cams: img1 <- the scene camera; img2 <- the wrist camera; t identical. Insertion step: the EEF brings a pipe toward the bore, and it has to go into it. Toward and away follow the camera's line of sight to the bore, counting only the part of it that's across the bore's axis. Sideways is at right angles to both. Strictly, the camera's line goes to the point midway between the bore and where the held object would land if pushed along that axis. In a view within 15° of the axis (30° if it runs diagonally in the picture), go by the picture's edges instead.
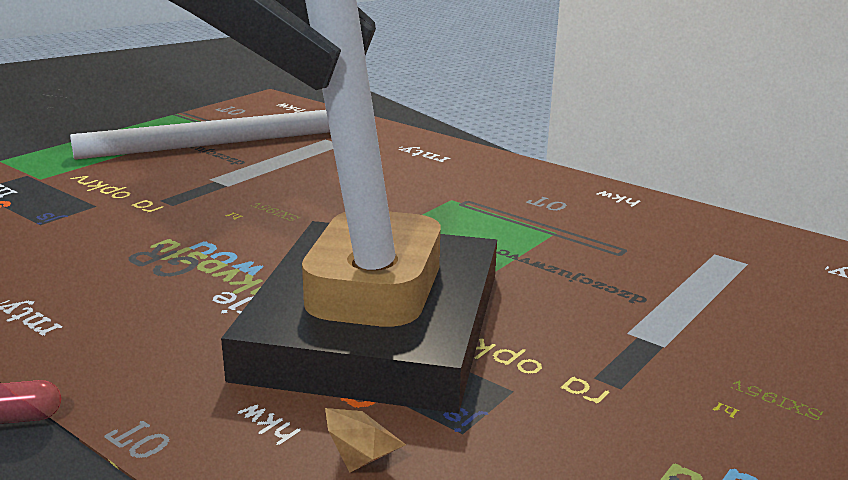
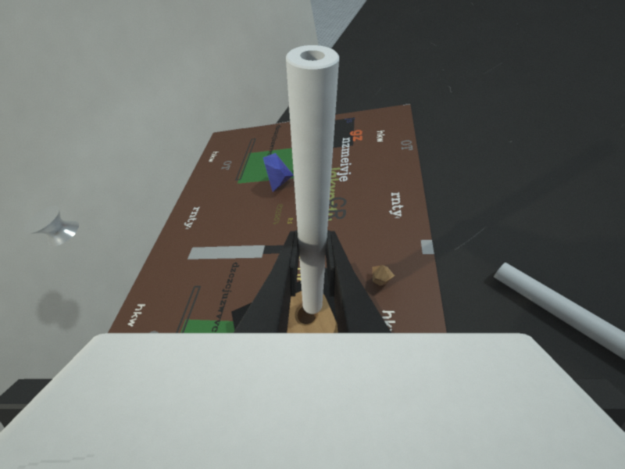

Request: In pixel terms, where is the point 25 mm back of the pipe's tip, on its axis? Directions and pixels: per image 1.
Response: [362, 184]
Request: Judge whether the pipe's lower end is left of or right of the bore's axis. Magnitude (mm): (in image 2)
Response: 6.1 mm right
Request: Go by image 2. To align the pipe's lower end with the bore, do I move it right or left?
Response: Left
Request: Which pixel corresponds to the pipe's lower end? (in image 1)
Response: [374, 256]
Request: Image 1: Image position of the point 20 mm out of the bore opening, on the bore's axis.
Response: [372, 197]
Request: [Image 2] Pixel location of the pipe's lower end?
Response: [312, 304]
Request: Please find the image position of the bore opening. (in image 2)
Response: [306, 313]
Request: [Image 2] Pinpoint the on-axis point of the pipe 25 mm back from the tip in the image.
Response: [312, 286]
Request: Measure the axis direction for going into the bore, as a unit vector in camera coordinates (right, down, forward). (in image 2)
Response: [0.22, 0.59, 0.78]
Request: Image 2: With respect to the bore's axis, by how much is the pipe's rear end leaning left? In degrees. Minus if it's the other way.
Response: -11.0
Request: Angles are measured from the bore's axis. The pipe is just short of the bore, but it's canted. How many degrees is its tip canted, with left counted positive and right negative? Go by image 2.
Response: +11.0°
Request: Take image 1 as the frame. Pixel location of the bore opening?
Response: [372, 258]
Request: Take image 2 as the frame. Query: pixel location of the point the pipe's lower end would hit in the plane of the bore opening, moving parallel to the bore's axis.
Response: [313, 306]
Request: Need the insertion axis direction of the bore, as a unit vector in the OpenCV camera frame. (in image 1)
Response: [-0.02, 0.90, 0.43]
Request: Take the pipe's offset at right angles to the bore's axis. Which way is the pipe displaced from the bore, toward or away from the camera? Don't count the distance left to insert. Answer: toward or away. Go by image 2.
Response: away
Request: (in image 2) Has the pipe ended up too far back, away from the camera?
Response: Yes
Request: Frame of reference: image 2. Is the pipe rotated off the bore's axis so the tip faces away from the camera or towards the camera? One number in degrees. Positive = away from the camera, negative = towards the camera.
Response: 6.6
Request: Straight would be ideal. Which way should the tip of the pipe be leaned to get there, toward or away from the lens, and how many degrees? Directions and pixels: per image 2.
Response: Toward the lens, 6.6°
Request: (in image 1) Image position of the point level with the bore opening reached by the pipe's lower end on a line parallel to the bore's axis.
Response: [375, 268]
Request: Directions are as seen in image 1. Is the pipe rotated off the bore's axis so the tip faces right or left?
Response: Right
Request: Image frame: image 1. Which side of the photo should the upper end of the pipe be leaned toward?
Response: The right.
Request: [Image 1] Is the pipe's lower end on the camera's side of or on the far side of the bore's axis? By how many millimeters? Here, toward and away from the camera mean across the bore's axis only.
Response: 6.2 mm to the camera's side
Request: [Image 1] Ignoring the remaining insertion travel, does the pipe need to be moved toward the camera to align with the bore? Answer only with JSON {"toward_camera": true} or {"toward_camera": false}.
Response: {"toward_camera": false}
